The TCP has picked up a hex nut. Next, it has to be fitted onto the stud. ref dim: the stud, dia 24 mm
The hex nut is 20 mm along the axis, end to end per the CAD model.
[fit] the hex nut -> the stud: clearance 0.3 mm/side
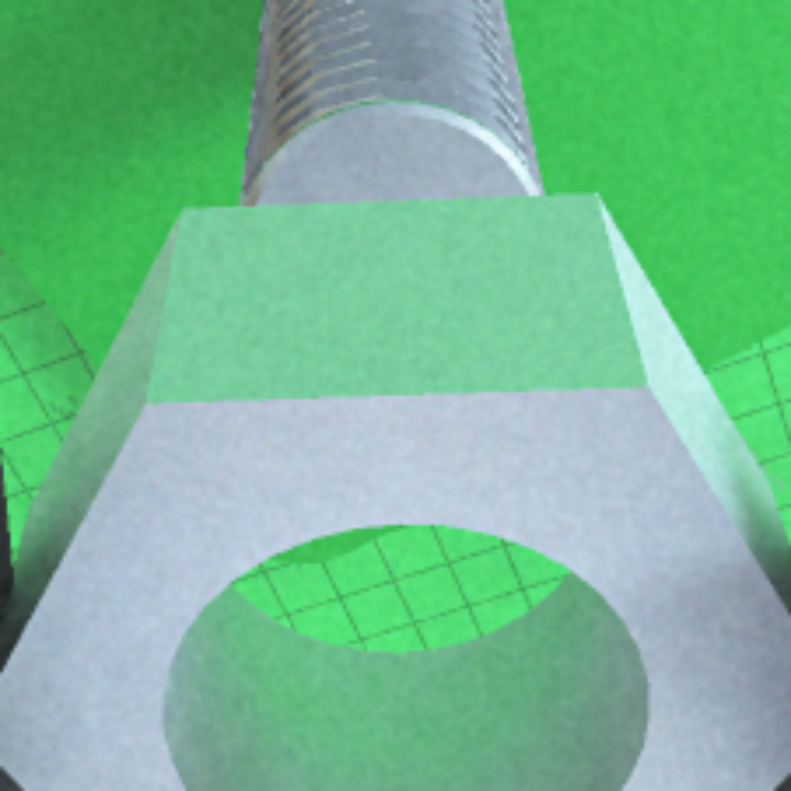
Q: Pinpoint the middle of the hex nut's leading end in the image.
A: [397, 494]

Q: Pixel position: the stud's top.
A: [393, 254]

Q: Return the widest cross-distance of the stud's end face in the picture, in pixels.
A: 292 px

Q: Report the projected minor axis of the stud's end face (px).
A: 265 px

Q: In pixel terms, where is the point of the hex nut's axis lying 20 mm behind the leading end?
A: [405, 717]

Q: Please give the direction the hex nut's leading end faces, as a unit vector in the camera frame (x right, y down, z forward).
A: [0.00, -0.58, 0.82]

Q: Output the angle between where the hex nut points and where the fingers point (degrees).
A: 7 deg

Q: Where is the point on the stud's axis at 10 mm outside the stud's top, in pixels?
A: [396, 317]

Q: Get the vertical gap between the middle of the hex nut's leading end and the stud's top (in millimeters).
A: 30.7 mm

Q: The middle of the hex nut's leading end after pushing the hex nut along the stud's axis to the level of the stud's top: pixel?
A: [387, 265]
